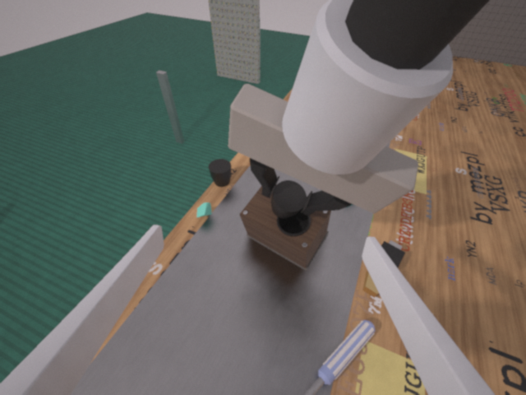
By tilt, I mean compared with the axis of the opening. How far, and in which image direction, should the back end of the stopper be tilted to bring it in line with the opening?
16° to the left
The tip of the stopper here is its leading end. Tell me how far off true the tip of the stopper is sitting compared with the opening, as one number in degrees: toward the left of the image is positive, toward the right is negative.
16°
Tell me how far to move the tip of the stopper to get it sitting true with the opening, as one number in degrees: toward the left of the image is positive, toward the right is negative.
-16°
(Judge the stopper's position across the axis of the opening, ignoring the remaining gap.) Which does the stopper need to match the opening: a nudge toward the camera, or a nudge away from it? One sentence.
It needs a nudge toward the camera.
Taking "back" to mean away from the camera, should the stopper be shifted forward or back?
forward
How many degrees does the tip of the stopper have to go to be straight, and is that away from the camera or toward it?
10°, toward the camera
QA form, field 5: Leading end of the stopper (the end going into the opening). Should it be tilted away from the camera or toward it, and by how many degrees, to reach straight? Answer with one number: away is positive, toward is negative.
-10°
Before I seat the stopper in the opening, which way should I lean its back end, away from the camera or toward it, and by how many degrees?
Away from the camera, by 10 degrees.
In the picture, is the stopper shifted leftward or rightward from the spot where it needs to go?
It's shifted leftward.
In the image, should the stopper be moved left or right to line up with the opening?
Right
